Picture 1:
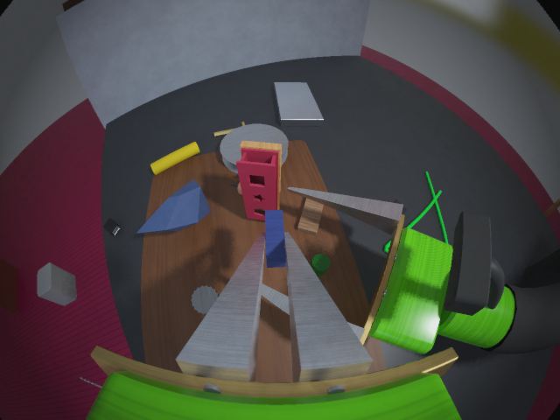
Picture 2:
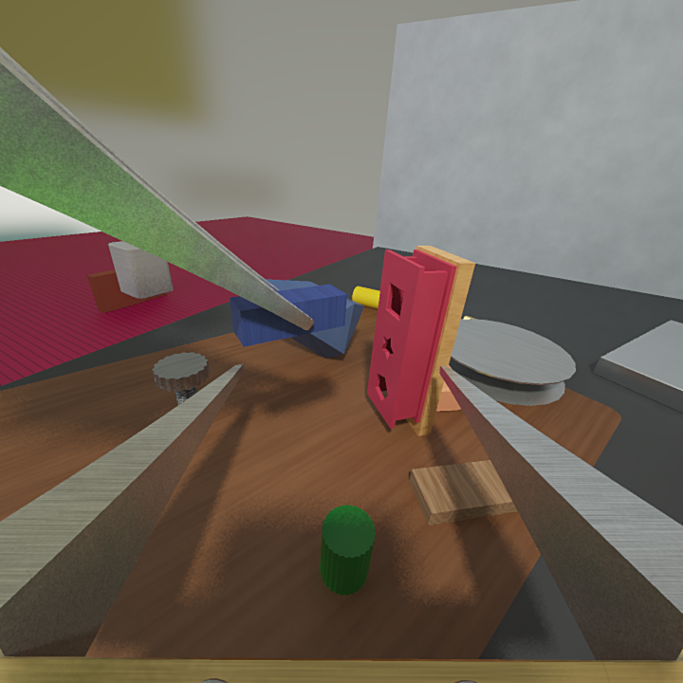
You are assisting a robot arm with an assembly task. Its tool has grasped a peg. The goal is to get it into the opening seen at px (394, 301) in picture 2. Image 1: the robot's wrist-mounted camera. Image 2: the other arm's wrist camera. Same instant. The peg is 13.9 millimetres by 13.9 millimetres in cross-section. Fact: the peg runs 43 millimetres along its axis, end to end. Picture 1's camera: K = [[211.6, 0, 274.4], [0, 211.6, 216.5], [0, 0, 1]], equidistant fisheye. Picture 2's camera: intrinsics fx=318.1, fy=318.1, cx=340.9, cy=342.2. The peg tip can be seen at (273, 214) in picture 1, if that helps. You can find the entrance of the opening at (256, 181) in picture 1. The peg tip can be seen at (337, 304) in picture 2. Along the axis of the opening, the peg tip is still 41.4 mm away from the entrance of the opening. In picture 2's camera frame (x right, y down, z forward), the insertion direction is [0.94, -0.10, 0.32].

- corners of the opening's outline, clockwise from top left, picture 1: (248, 175), (263, 176), (264, 186), (249, 185)
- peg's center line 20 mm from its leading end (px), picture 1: (274, 236)
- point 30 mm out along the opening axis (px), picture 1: (249, 206)
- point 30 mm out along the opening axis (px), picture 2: (342, 304)
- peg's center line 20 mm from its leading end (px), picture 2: (294, 312)
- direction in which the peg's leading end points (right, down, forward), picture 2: [0.85, -0.20, 0.48]
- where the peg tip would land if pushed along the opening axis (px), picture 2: (421, 298)
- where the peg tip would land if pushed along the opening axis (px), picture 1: (281, 177)
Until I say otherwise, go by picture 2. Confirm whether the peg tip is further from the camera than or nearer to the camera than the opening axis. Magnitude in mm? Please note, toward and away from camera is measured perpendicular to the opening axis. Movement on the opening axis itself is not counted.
25.9 mm nearer
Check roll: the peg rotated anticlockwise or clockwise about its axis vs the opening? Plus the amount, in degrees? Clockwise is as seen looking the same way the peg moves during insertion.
0°
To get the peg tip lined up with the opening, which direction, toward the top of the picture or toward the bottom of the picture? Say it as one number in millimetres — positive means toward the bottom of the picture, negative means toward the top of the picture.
0.2
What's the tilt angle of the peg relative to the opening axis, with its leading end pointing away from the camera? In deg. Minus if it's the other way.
11
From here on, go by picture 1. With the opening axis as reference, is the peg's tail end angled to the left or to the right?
right
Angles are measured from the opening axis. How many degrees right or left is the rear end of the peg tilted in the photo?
12° right.
